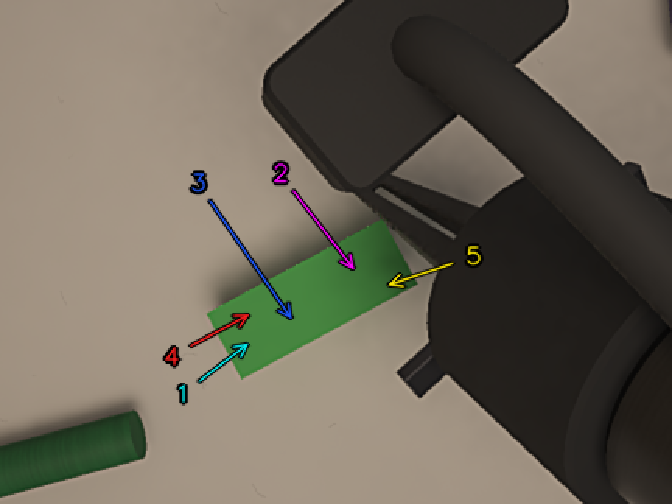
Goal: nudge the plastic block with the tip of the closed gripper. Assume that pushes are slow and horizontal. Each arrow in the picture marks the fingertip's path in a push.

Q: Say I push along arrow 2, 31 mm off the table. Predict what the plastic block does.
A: It slides, and turns clockwise by about 25° (seen from above).
